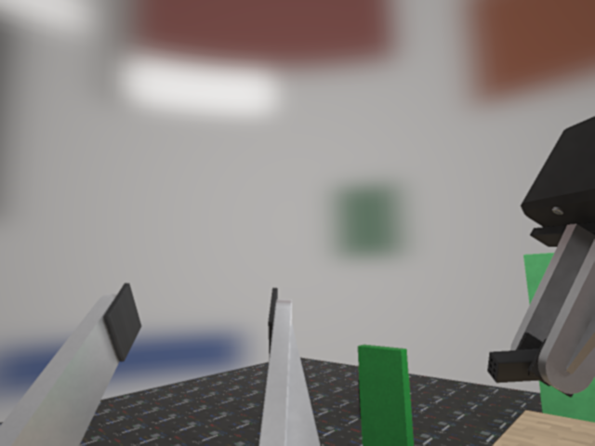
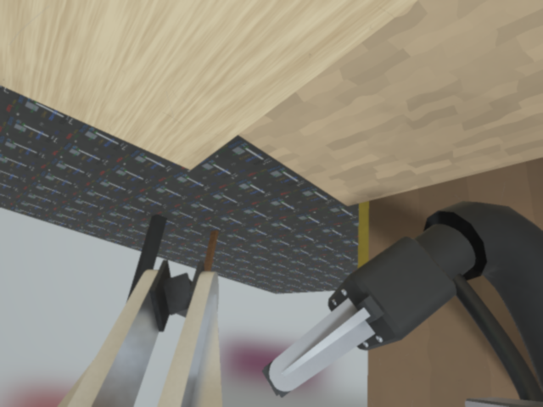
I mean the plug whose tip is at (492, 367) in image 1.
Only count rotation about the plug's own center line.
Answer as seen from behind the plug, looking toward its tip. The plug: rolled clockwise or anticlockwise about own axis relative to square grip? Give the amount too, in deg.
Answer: anticlockwise, 21.0 degrees
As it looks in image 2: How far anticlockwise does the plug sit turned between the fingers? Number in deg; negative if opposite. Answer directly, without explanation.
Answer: 21.0
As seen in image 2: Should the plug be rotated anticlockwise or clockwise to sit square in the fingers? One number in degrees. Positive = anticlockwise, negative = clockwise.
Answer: -21.0
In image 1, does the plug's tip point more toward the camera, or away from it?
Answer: toward
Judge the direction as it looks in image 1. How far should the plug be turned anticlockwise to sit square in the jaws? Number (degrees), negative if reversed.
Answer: 21.0
